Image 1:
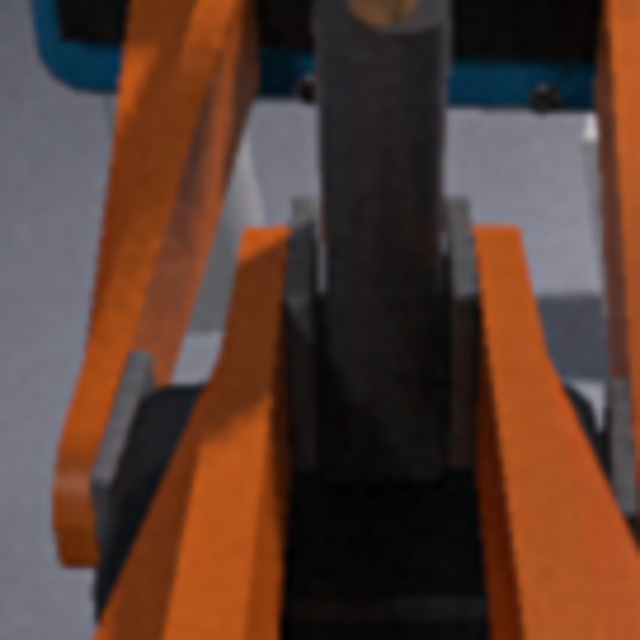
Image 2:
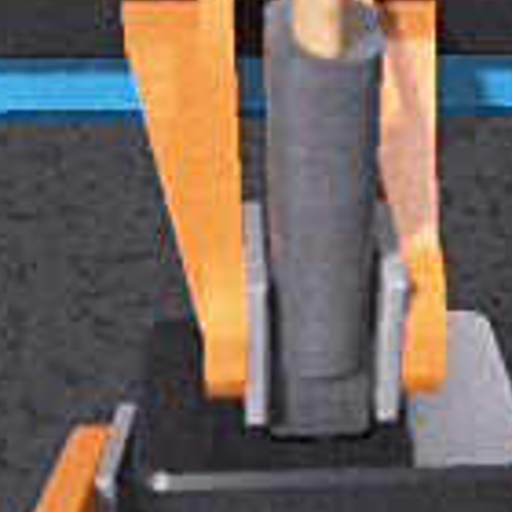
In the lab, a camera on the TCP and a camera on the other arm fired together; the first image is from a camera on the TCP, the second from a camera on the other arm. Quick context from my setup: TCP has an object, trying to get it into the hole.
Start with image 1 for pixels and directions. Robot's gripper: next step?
It's lined up and straight, so slide it straight in.
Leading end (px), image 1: [382, 444]
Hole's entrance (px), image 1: [382, 448]
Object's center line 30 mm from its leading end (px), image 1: [381, 130]
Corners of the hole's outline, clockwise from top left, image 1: [319, 411], [444, 410], [449, 489], [315, 489]
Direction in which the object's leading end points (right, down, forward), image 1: [0.01, 0.91, 0.42]
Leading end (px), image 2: [317, 405]
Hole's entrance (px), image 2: [317, 408]
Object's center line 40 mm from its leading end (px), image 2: [322, 43]
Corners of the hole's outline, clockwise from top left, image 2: [262, 379], [363, 376], [375, 439], [266, 443]
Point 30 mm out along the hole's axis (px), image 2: [322, 152]
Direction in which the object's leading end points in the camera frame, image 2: [-0.02, 0.82, 0.57]
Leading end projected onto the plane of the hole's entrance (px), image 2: [317, 408]
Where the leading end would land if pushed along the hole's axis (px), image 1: [382, 449]
